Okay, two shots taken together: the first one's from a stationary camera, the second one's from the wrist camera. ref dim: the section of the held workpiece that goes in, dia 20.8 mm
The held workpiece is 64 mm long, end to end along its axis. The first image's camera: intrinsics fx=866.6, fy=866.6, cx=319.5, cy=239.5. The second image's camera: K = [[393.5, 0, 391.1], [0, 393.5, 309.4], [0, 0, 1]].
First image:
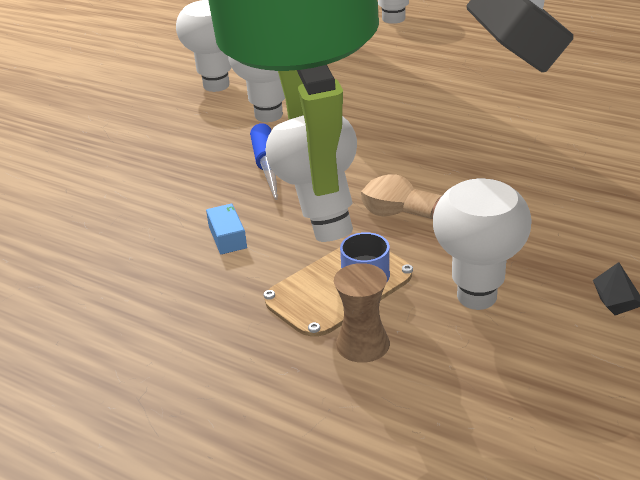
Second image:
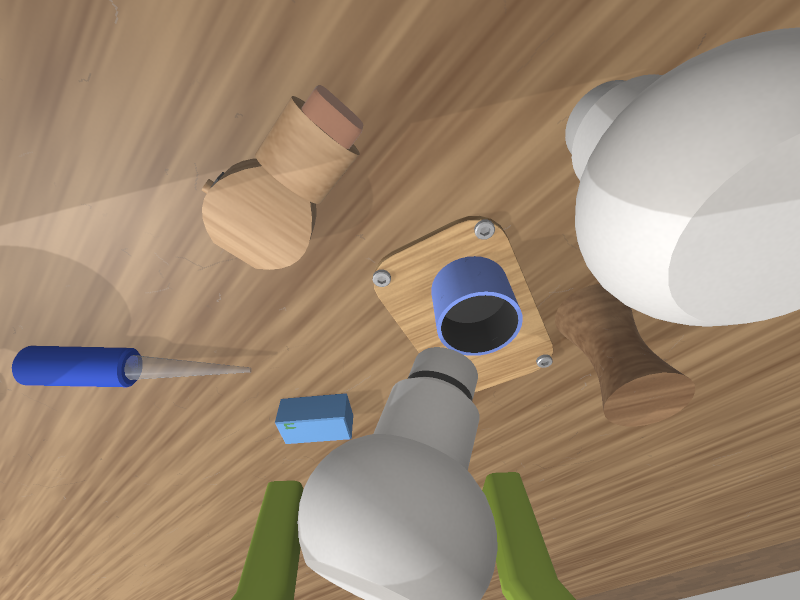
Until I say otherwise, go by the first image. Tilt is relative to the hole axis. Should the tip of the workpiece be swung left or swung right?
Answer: It should be swung left.

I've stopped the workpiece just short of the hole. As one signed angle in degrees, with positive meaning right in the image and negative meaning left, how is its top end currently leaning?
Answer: -11°

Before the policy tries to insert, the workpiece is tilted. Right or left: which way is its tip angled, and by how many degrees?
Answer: Right, 11 degrees

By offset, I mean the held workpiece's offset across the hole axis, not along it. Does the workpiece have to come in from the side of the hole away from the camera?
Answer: Yes

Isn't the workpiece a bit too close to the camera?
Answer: No

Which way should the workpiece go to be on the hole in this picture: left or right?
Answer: right

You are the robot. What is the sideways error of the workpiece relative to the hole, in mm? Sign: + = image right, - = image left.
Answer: -16 mm

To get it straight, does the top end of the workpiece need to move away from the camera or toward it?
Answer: Toward
